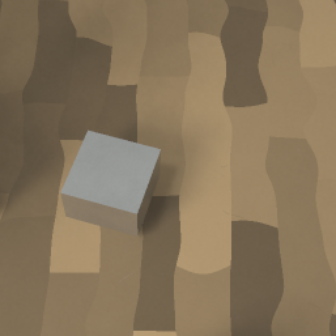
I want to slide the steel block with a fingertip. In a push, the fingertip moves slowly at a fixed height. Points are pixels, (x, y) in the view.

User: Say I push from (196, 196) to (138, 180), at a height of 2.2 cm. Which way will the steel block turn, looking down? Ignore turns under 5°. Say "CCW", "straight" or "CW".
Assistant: straight
